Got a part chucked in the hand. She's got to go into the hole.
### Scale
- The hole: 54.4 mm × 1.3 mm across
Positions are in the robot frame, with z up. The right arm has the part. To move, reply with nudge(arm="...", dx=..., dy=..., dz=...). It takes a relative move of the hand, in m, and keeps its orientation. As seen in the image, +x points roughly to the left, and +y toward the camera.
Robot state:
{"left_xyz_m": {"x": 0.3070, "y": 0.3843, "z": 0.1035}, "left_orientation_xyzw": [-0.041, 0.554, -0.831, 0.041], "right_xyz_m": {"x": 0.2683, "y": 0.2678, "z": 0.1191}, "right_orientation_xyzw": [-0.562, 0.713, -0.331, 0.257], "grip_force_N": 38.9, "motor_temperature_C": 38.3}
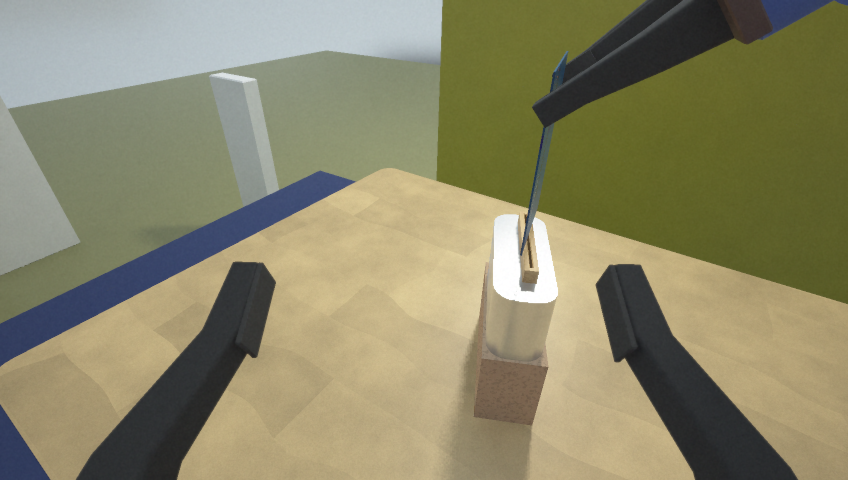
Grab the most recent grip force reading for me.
38.9 N
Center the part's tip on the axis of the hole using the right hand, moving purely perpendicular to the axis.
nudge(arm="right", dx=-0.0001, dy=0.0000, dz=0.0000)
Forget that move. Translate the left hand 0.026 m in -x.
nudge(arm="left", dx=-0.0260, dy=0.0000, dz=0.0000)
